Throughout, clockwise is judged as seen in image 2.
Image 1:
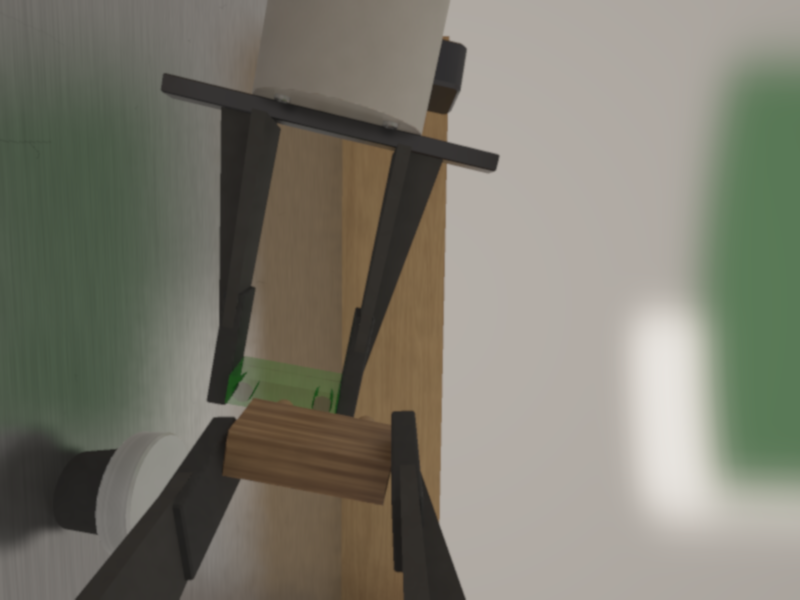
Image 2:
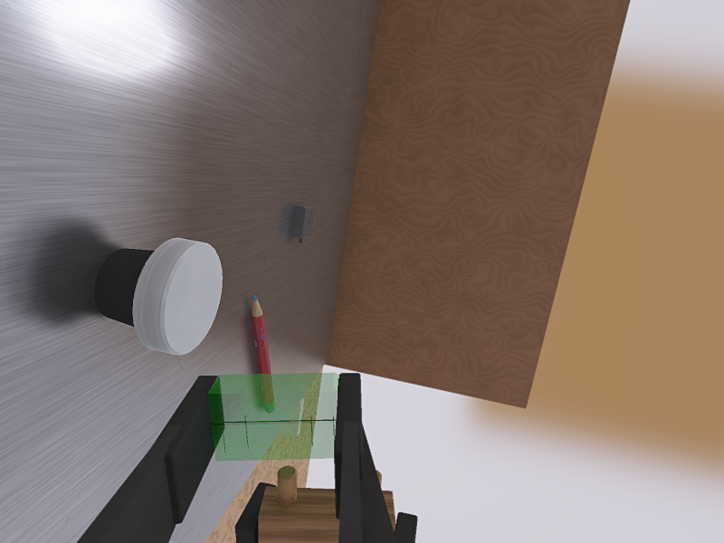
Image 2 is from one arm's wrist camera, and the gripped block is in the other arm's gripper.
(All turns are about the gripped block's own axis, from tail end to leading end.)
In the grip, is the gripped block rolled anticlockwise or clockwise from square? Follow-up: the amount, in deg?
Anticlockwise, 13.7°

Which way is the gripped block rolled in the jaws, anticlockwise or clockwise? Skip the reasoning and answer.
Anticlockwise
